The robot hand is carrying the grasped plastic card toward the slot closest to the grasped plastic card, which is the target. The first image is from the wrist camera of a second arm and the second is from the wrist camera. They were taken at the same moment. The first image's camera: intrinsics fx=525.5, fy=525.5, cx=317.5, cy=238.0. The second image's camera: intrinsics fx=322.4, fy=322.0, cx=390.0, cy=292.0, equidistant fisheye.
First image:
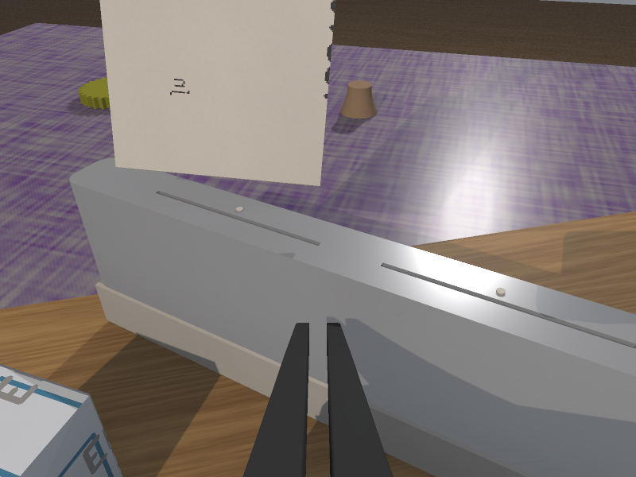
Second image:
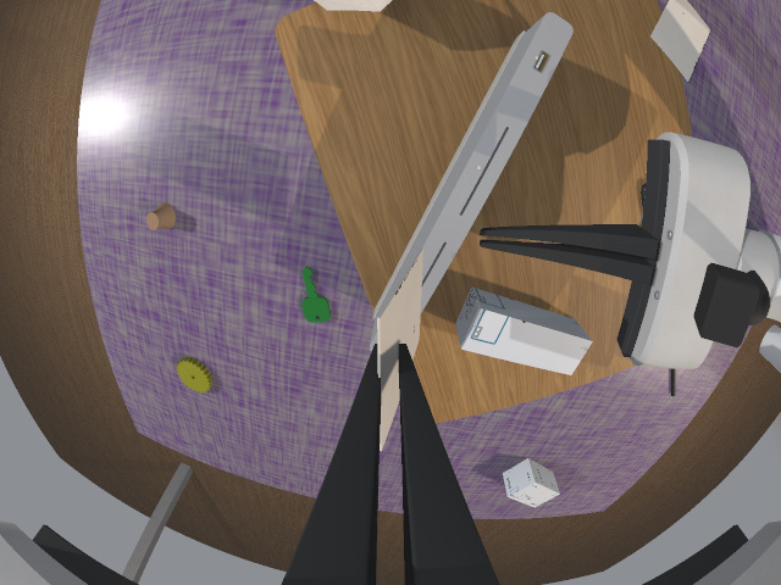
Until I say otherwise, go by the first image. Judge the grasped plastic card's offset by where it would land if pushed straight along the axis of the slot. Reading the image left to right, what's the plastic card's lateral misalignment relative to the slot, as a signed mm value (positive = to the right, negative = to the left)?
-2.4 mm

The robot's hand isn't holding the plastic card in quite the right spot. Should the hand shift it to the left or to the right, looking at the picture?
It should shift it to the right.

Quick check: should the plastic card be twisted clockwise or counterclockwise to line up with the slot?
clockwise

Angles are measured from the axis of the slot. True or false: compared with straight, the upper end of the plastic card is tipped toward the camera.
False

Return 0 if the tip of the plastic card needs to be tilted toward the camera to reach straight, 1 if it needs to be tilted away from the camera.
1

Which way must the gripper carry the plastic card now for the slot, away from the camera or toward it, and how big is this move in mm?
Toward the camera, 2.2 mm.

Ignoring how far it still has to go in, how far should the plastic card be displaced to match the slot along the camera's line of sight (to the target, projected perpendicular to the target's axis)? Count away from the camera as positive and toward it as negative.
-2.2 mm

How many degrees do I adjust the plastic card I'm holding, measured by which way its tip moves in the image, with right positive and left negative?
7°

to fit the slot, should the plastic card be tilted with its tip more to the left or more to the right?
right
